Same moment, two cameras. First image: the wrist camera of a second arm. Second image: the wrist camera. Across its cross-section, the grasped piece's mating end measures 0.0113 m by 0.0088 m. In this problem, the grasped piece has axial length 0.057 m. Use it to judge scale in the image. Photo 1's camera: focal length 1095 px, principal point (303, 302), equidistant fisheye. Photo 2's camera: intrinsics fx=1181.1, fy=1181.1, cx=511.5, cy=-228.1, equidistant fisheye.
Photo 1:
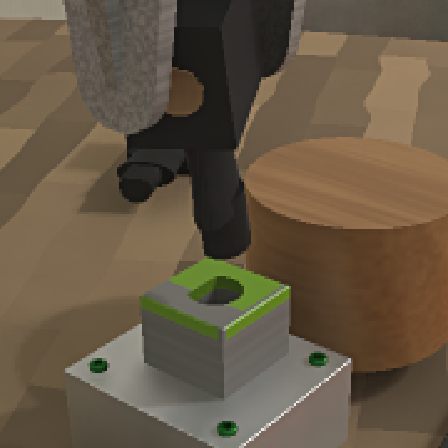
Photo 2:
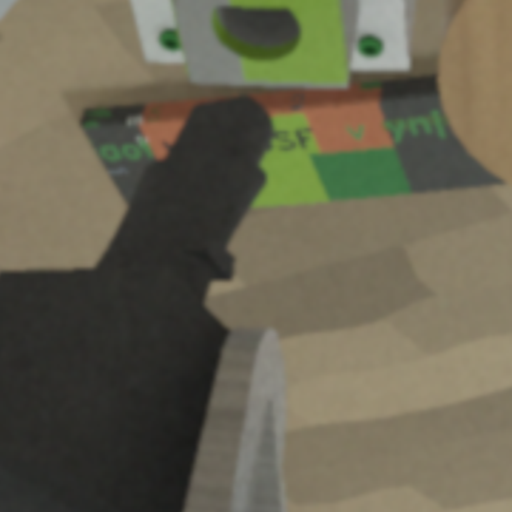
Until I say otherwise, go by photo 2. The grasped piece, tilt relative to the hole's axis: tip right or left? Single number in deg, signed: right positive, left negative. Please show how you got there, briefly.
Tip at (235, 115)
50 mm back along its center line: (62, 445)
If it were straight, that would be at (155, 461)
The difference has a component of 96.3 px left
At about 9.84 px/mm, that's 96.3 / 9.84 = 9.8 mm
Its rear end leans asin(9.8 / 50) = 11° that way, so its tip points right
Answer: +11

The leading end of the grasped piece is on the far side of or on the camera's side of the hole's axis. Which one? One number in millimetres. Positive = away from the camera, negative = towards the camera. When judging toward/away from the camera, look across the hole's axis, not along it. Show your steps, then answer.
Photo 2: tip at (235, 115), hole at (256, 27)
Photo 1: tip at (224, 243), hole at (215, 290)
Let g be the gap along the axis, d the offset away from photo 2's camera, and s the offset to the right in photo 2
s ≈ 0.2 mm
In photo 2 it looks 11.7 mm out along the axis: 0.69 g + 0.72 d = 11.7
In photo 1 it looks 9.6 mm out along the axis: 0.87 g - 0.43 d + 0.26 s = 9.6
Solving: g = 12.9 mm, d = 3.9 mm
Answer: +3.9

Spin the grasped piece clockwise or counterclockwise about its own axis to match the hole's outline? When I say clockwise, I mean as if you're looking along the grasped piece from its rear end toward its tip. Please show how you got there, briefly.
Across its tip, its midline runs from (216, 92) to (253, 137)
Matched to the hole, that would run from (229, 93) to (240, 137)
So it's rolled about 27° counterclockwise
Answer: Clockwise

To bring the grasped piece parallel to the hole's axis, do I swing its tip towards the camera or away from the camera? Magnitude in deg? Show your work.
If it were straight, the grasped piece would be seen about 48° from end-on
It's seen about 55° from end-on
Its rear end leans 55 - 48 = 7° away from the camera, so its tip points towards the camera
Answer: Away, 7°
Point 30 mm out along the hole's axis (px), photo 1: (212, 160)
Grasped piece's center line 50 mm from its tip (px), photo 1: (191, 26)
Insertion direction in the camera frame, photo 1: [-0.02, 0.86, 0.51]
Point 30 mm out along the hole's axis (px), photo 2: (213, 198)
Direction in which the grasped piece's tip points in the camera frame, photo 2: [0.22, -0.51, 0.83]
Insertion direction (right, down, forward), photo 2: [0.00, -0.49, 0.87]
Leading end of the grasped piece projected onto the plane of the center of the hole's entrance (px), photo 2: (252, 48)
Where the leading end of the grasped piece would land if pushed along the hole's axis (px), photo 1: (225, 297)

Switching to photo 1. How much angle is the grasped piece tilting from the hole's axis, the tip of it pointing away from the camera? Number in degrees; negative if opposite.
+11

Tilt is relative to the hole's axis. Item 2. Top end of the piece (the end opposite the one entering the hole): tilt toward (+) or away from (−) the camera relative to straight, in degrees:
11°
